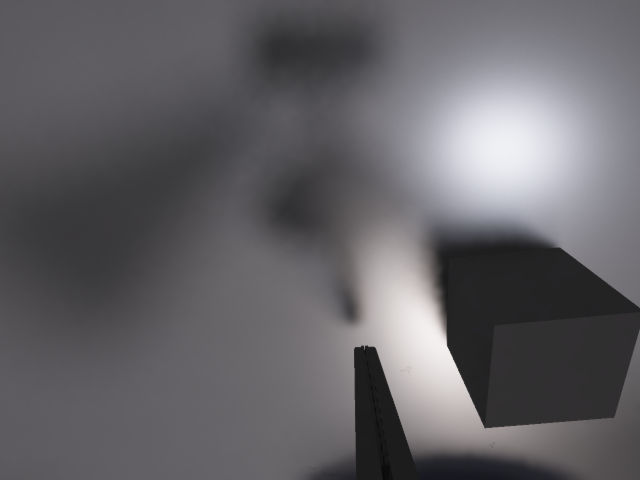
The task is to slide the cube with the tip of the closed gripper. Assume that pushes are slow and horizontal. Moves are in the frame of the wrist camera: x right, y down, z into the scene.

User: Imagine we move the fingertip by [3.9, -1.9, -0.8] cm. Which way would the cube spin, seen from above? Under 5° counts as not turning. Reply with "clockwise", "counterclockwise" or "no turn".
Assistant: clockwise

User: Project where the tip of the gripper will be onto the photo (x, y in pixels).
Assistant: [517, 292]
